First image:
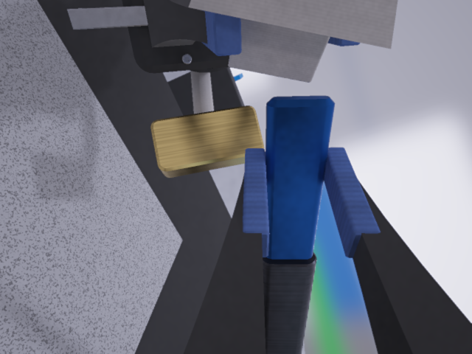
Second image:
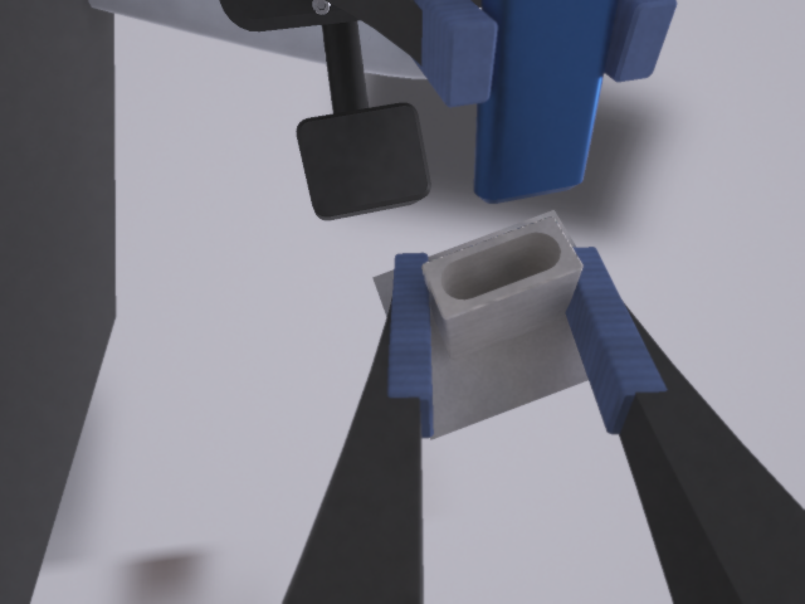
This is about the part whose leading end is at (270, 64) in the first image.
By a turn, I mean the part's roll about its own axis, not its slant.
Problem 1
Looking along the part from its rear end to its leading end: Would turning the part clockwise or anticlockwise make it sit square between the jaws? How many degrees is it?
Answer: Anticlockwise, 18 degrees
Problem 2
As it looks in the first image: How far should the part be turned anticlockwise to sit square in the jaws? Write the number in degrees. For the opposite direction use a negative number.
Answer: 18
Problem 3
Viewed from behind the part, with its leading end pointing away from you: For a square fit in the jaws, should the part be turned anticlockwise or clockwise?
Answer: Anticlockwise
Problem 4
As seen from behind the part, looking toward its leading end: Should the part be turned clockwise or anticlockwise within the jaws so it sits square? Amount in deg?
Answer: Anticlockwise, 18 degrees
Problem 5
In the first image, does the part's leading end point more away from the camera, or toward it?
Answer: Away
